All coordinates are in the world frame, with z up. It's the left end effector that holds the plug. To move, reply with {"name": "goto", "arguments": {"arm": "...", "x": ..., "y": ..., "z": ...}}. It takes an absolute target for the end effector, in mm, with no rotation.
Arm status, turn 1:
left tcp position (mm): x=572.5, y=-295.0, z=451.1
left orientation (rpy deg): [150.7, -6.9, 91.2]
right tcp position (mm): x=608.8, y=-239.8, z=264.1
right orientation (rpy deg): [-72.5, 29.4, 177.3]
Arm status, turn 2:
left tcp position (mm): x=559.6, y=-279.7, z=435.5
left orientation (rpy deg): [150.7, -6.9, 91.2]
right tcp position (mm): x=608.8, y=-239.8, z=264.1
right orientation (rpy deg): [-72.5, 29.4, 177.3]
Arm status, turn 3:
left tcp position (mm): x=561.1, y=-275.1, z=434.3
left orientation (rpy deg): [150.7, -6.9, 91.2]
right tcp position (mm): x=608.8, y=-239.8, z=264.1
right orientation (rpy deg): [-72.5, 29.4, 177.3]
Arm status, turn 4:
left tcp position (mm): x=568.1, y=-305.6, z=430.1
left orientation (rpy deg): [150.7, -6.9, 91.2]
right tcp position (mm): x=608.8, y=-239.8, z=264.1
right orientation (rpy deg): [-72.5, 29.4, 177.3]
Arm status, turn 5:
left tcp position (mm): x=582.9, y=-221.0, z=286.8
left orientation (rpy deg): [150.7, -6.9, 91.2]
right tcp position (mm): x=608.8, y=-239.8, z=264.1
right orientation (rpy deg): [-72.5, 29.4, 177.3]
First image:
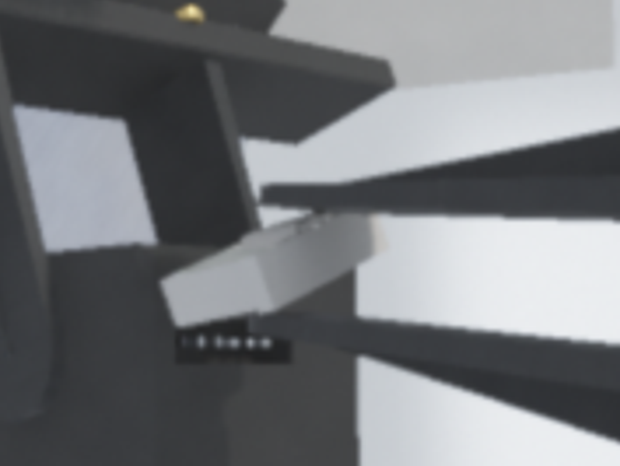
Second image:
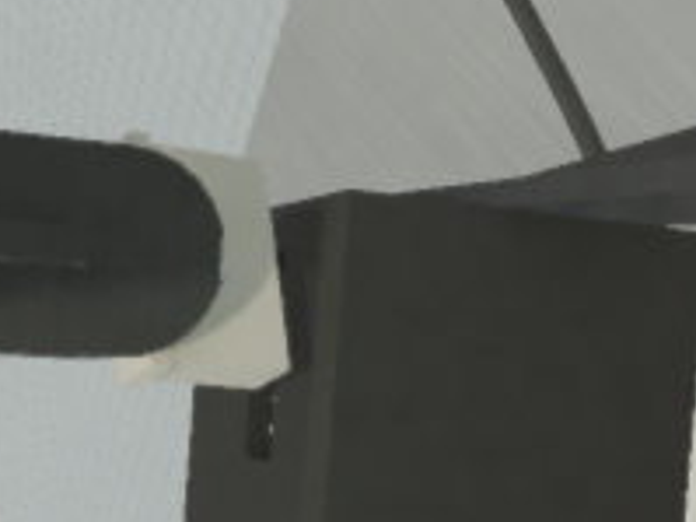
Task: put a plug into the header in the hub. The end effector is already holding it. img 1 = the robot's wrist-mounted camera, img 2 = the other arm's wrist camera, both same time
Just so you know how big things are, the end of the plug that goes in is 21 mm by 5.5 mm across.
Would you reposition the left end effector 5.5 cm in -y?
{"name": "goto", "arguments": {"arm": "left", "x": 582.9, "y": -276.0, "z": 286.8}}

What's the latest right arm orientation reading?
[-72.5, 29.4, 177.3]
